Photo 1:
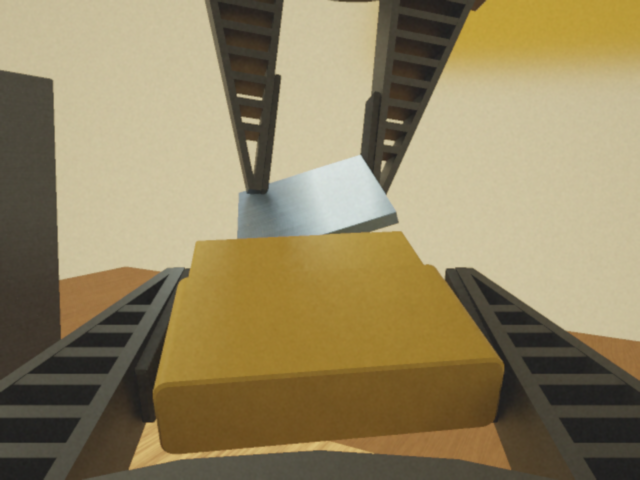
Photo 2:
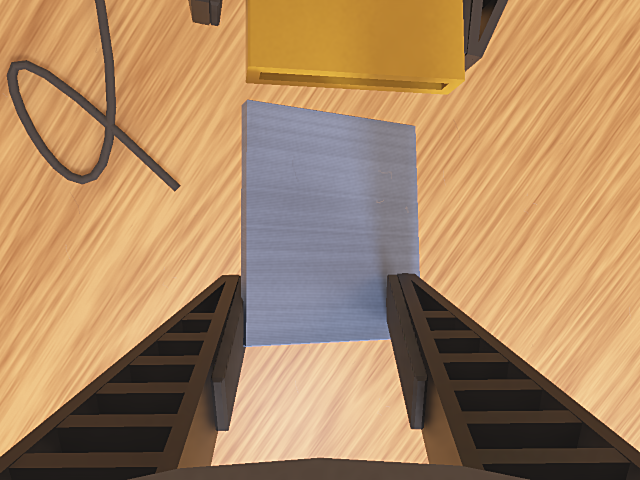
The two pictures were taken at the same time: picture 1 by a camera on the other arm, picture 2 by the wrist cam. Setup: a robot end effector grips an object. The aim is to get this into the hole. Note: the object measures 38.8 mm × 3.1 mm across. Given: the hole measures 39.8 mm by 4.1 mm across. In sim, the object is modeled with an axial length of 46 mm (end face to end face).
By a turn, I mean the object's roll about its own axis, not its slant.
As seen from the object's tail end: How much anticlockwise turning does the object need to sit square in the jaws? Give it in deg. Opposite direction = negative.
26.4
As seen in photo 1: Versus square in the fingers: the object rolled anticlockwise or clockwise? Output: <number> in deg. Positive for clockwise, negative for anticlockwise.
-26.4
